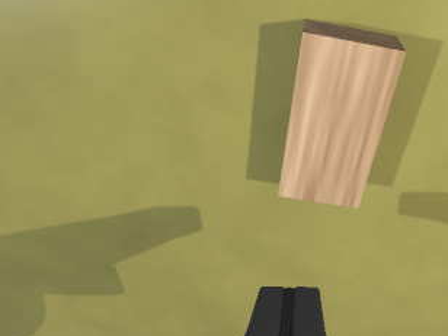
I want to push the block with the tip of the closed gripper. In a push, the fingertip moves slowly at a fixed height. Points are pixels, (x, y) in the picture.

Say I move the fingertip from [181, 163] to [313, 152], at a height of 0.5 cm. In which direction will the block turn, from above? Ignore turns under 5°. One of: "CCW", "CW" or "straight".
CCW
